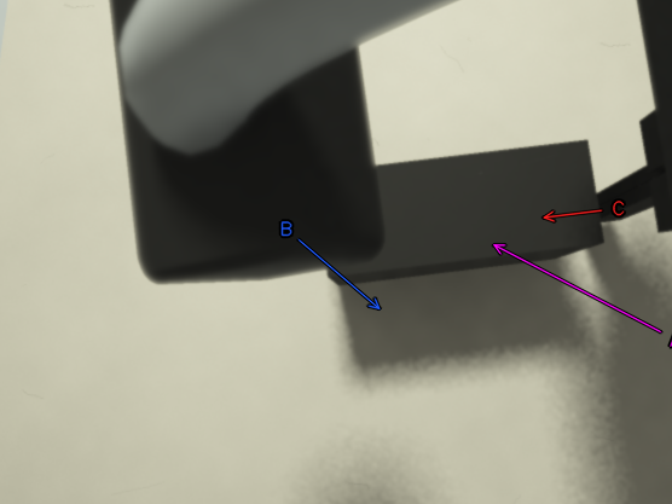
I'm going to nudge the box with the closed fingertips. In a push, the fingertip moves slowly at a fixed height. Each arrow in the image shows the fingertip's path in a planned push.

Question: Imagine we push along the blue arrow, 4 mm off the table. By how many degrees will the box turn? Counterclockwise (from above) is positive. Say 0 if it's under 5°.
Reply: 26
